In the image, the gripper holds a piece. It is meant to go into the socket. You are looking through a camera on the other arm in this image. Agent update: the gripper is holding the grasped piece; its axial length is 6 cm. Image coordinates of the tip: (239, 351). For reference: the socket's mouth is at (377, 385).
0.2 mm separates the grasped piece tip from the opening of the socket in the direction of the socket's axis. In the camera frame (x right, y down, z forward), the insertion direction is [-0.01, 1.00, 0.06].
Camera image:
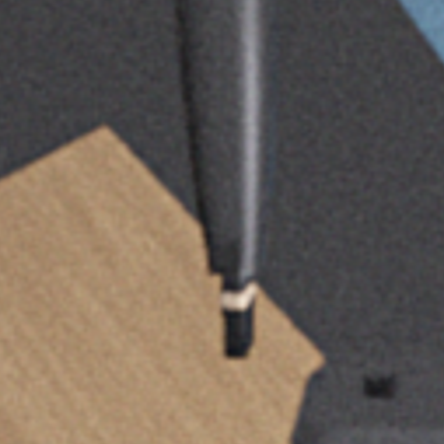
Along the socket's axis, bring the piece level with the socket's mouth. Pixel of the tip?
(239, 354)

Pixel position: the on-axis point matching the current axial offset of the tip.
(377, 382)

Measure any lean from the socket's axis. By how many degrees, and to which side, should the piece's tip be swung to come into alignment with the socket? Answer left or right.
1.9 degrees, left

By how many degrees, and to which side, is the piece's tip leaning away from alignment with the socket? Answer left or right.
1.9 degrees, right

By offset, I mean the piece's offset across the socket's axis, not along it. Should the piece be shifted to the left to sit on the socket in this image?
No

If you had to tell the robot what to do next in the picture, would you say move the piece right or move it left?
I'd say move it right.

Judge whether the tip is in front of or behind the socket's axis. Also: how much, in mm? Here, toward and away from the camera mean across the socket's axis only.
behind, 10.6 mm

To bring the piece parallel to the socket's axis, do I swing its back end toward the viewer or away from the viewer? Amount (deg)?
toward, 0.9°

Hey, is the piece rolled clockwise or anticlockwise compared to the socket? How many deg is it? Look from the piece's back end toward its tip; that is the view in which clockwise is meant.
0.0°
